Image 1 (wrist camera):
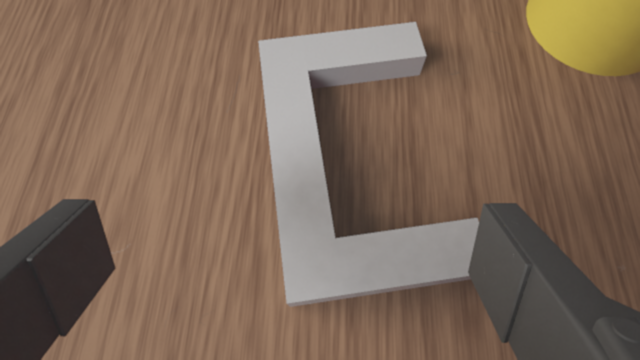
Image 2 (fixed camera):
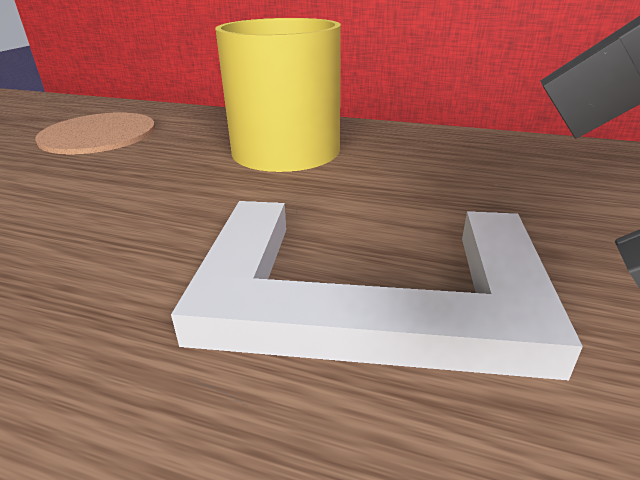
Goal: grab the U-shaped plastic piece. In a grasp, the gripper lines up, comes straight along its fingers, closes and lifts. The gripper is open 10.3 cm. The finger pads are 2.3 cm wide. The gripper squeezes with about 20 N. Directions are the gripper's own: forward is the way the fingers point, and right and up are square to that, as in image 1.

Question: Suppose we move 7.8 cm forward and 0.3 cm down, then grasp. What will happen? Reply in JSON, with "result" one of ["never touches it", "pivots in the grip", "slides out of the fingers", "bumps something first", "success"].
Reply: {"result": "success"}

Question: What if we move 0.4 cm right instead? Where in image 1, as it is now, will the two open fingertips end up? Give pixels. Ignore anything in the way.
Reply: [120, 235] and [488, 239]

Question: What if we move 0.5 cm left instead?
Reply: [88, 235] and [456, 238]

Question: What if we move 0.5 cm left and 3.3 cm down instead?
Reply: [117, 319] and [440, 324]

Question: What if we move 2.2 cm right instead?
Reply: [183, 236] and [553, 239]
